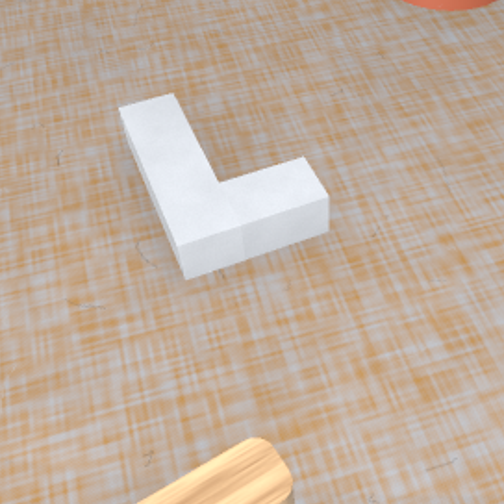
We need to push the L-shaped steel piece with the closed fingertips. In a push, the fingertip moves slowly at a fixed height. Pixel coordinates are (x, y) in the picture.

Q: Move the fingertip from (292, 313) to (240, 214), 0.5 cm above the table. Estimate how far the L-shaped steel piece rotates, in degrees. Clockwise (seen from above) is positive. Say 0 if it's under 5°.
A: -9
